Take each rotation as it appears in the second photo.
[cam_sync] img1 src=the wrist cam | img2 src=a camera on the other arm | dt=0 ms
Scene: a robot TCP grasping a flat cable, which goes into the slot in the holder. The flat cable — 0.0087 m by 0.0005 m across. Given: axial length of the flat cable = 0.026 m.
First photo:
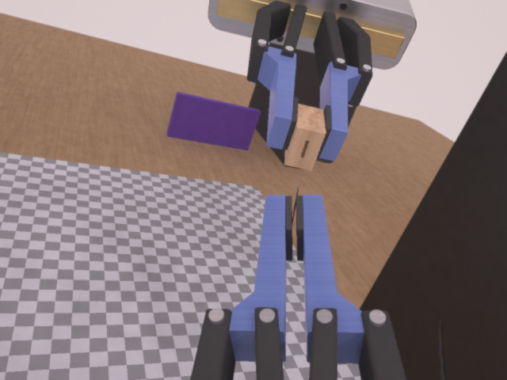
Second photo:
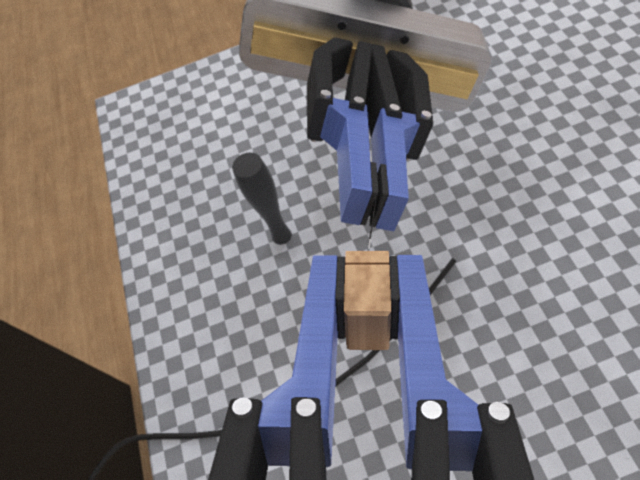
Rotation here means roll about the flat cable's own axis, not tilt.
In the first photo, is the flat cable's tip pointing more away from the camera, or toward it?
away

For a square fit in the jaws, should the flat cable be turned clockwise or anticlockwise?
clockwise
